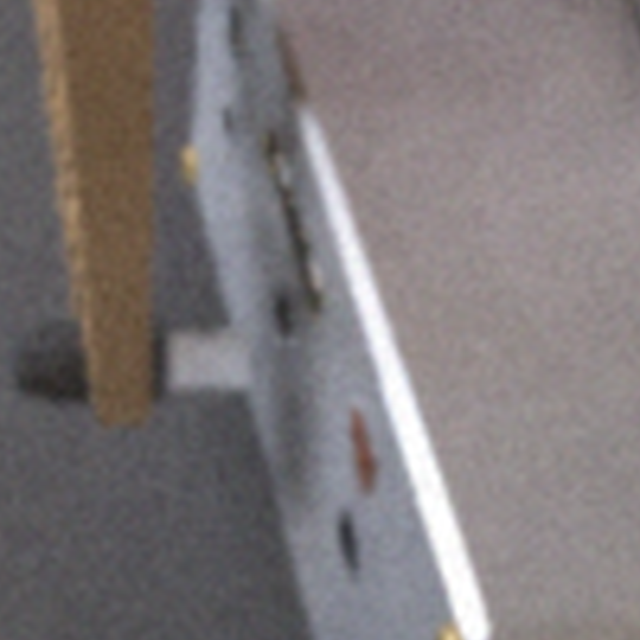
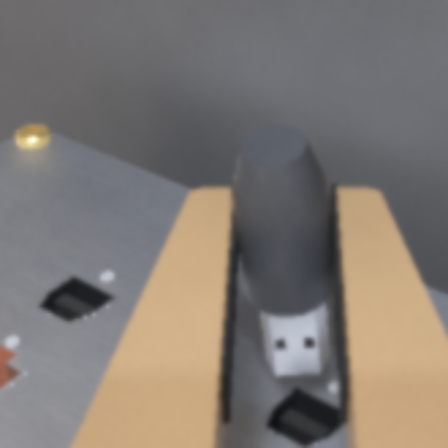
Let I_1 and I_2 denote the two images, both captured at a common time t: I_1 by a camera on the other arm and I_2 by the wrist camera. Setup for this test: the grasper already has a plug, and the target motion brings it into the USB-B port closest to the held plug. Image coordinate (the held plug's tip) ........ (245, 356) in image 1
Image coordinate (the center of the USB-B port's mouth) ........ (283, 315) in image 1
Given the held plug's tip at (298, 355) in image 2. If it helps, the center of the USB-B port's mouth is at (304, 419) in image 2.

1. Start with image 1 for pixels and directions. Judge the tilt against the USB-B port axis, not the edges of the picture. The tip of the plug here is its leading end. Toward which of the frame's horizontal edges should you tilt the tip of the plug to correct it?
Toward the top edge
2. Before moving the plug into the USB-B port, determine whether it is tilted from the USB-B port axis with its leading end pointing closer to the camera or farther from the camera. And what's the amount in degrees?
Farther, 4 deg
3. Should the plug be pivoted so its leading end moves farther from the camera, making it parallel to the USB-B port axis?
No
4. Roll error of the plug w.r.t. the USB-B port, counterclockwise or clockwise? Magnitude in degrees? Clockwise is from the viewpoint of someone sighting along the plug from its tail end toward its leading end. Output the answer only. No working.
Counterclockwise, 38 deg
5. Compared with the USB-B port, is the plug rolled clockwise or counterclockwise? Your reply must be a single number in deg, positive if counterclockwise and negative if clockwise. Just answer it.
38
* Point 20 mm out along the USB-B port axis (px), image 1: (144, 328)
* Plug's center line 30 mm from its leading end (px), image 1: (35, 361)
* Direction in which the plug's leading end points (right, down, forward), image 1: [0.98, 0.03, 0.19]
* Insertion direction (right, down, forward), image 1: [0.99, -0.06, 0.14]
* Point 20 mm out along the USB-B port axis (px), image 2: (300, 294)
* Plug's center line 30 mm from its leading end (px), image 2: (276, 167)
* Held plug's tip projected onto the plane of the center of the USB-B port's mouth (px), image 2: (299, 390)
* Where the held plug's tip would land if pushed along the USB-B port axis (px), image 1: (286, 352)
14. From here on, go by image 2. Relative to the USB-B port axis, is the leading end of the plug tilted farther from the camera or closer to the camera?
Farther
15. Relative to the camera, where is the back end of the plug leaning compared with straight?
Toward the camera
